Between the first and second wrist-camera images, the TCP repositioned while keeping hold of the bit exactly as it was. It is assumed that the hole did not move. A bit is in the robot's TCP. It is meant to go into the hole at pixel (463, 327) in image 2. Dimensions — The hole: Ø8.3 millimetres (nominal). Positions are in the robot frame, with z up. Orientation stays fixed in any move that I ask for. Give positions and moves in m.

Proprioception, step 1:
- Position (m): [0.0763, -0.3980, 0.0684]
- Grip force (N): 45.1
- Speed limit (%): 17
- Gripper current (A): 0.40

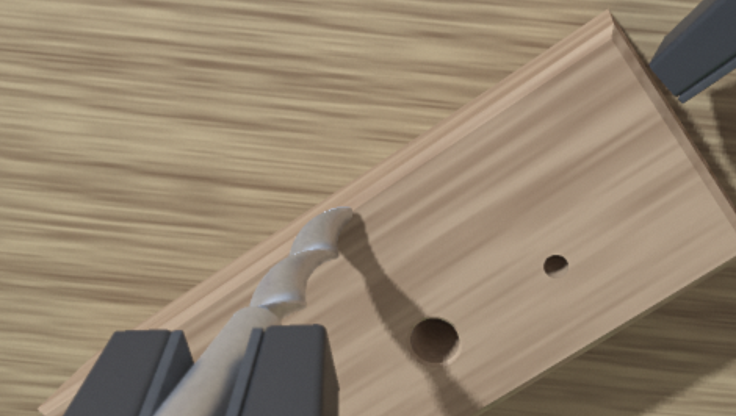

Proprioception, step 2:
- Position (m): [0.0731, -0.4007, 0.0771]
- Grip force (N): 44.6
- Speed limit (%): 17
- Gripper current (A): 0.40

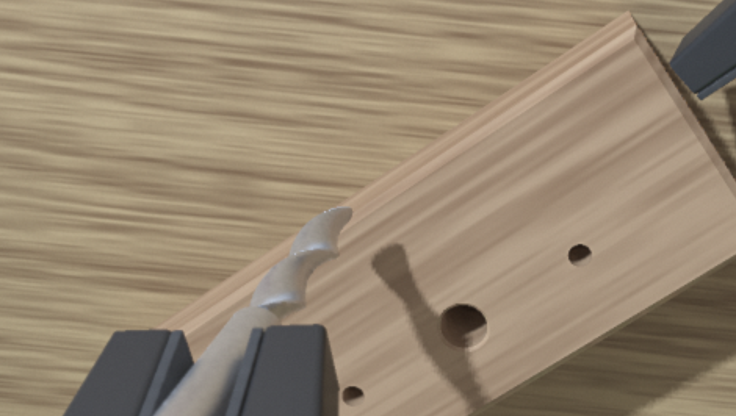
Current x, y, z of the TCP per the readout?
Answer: [0.0731, -0.4007, 0.0771]
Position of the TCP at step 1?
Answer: [0.0763, -0.3980, 0.0684]
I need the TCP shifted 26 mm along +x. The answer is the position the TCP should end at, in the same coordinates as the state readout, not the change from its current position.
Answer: [0.0991, -0.4007, 0.0771]
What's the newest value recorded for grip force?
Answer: 44.6 N
